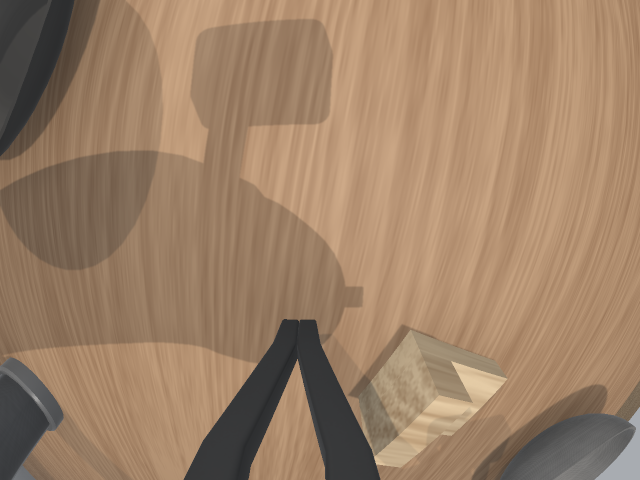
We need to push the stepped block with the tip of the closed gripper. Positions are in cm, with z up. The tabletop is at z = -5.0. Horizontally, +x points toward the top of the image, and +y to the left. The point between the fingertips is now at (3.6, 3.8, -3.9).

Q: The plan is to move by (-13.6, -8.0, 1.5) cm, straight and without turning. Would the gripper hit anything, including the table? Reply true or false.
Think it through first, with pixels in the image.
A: Path of the gripper's tip: (299, 329) to (416, 478)
Height above the table: 1.1 cm to 2.5 cm
After 4.9 cm, a finger hits the stepped block at (382, 449).
Answer: true

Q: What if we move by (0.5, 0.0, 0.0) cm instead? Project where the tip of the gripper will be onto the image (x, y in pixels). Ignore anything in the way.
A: (299, 319)

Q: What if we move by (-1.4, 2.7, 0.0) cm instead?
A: (245, 349)

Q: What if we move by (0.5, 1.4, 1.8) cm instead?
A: (263, 342)

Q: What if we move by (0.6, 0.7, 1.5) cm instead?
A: (280, 337)
